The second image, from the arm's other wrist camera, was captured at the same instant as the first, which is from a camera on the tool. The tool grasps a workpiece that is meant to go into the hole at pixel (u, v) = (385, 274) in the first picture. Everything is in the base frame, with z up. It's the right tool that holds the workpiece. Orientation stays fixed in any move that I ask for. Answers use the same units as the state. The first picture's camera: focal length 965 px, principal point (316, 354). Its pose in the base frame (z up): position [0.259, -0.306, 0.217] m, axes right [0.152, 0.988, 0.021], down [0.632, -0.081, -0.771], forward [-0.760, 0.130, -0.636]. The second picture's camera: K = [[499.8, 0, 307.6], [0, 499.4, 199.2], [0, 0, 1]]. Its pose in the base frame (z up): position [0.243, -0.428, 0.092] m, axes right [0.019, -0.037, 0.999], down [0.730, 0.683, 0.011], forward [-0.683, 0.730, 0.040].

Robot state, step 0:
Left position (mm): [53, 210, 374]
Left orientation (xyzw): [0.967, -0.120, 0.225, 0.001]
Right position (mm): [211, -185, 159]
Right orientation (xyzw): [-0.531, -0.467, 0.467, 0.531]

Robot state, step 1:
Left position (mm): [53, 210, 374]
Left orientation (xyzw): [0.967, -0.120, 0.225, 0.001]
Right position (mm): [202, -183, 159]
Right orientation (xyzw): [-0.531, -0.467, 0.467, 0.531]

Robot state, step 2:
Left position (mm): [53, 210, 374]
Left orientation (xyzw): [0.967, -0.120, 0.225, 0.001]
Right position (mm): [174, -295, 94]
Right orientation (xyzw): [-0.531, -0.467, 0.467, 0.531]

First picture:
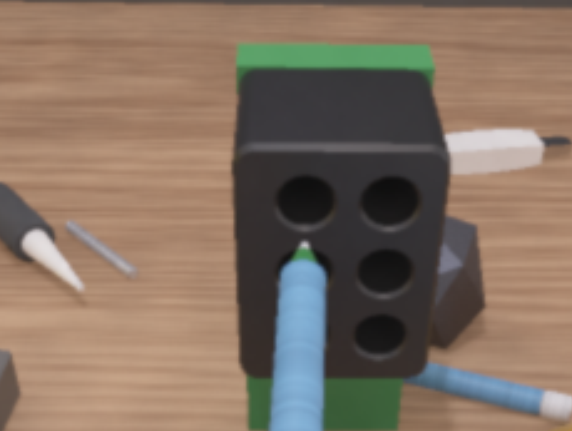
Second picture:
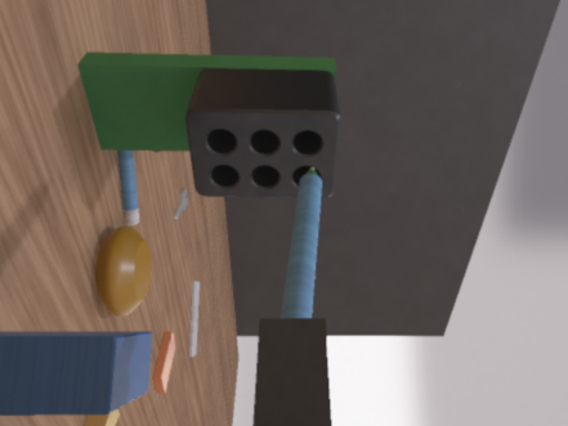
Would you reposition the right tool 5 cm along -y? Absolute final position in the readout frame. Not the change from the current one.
[174, -345, 94]
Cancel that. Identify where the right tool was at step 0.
[211, -185, 159]
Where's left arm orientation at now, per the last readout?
[0.967, -0.120, 0.225, 0.001]
